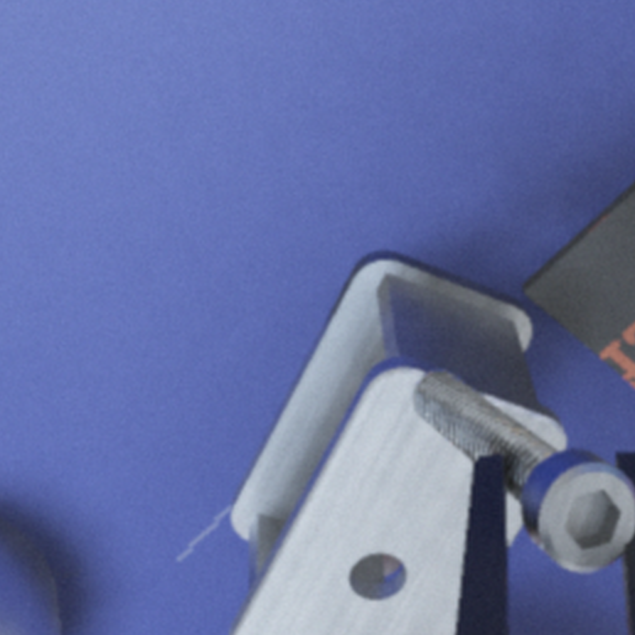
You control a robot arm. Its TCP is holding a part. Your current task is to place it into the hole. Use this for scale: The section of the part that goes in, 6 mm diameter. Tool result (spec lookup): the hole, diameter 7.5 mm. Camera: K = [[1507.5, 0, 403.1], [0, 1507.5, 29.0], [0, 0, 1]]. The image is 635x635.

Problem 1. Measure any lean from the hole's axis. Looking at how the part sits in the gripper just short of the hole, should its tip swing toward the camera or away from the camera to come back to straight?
Its tip should swing 18° toward the camera.
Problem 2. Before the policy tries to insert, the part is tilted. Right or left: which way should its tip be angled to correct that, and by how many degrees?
Right, 14 degrees
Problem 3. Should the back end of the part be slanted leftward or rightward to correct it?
It should be slanted leftward.
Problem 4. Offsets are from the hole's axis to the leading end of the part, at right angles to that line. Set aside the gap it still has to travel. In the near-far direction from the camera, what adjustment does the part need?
Move it farther from the camera.
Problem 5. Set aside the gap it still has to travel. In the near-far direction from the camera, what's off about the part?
It's too near the camera.
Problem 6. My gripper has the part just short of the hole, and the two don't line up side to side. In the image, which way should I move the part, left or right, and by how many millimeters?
Left, 9.9 mm
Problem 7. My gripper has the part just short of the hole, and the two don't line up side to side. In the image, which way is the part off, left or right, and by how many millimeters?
Right, 9.9 mm
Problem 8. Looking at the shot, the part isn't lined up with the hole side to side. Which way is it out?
Right
